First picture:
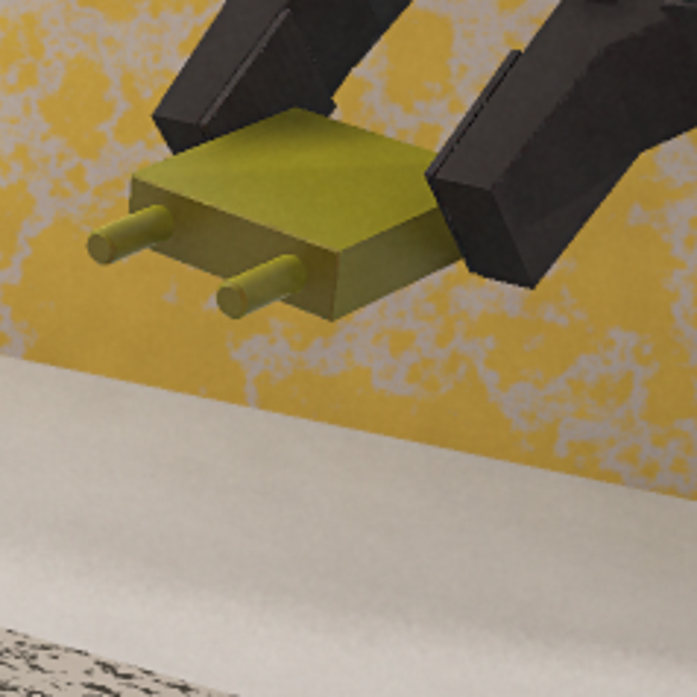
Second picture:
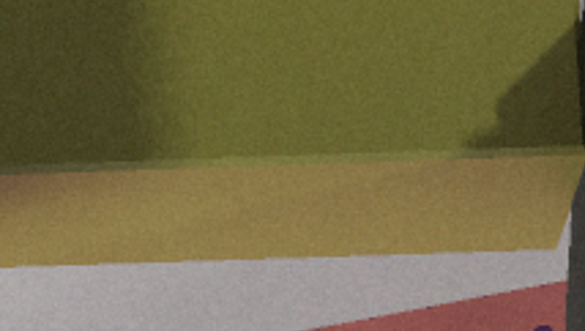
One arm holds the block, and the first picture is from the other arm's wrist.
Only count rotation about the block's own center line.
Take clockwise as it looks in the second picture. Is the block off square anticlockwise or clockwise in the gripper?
anticlockwise

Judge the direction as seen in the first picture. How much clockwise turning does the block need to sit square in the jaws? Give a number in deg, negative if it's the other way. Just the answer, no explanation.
-6

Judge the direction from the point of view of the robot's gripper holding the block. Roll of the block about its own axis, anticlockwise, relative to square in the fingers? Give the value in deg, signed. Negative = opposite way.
6

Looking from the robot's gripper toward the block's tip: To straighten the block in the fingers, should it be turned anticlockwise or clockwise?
clockwise
